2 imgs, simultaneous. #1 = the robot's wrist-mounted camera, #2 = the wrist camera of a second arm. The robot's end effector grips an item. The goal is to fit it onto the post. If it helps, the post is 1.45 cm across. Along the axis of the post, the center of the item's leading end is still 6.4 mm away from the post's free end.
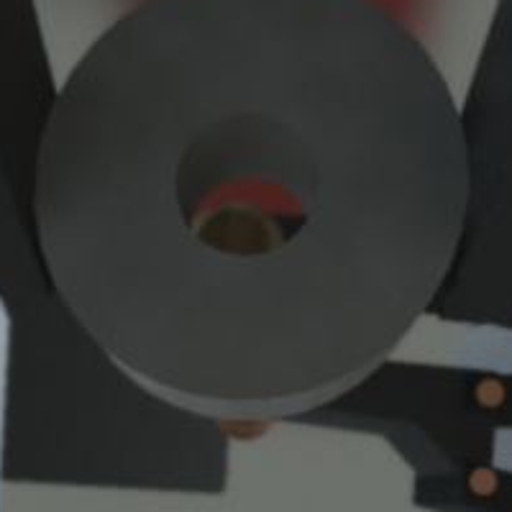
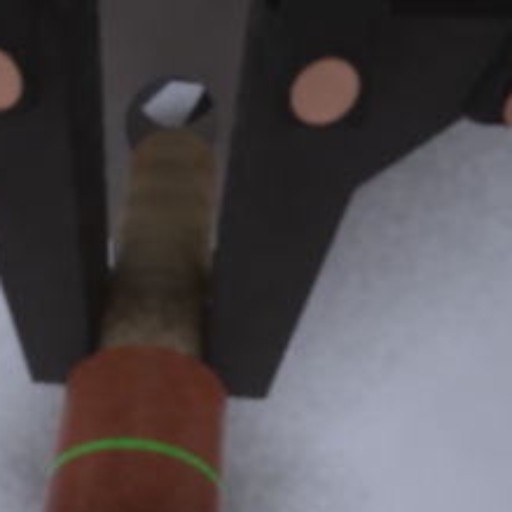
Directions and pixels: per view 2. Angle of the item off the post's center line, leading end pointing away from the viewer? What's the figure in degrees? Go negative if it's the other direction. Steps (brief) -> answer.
Leading end at (171, 128)
10 mm back along its center line: (175, 95)
If it were straight, that would be at (175, 94)
The difference has a component of 0.9 px away from the viewer
At about 6.35 px/mm, that's 0.9 / 6.35 = 0.1 mm
Its tail end leans asin(0.1 / 10) = 1° that way, so its leading end points toward the viewer
Answer: -1
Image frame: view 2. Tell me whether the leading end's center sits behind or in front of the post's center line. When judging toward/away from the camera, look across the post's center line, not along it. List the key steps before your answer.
View 2: leading end at (171, 128), post at (173, 167)
View 1: leading end at (249, 237), post at (232, 247)
Let g be the gap along the axis, d the offset away from view 2's camera, and s the offset to the right in view 2
s ≈ -1.1 mm
In view 2 it looks 5.4 mm out along the axis: 0.53 g - 0.85 d - 0.01 s = 5.4
In view 1 it looks 2.3 mm across the axis (right is positive): -1.0 d + 0.1 s = 2.3
Solving: g = 6.3 mm, d = -2.4 mm
Answer: in front
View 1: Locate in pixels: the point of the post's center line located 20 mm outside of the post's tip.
(226, 180)
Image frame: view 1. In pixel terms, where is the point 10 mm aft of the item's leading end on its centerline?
(247, 203)
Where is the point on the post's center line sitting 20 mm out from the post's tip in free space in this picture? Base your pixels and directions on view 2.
(181, 97)
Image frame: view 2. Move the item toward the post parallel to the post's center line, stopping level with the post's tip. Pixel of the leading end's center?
(168, 152)
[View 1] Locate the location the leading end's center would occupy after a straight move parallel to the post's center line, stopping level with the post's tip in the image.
(249, 255)
